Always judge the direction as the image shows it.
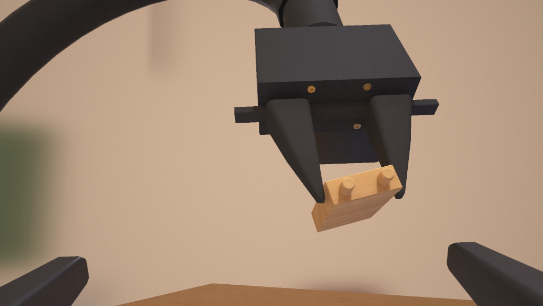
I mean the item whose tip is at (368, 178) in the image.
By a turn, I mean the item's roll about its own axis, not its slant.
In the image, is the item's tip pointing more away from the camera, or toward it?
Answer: toward
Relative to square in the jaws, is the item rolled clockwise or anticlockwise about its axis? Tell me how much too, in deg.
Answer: anticlockwise, 12 deg
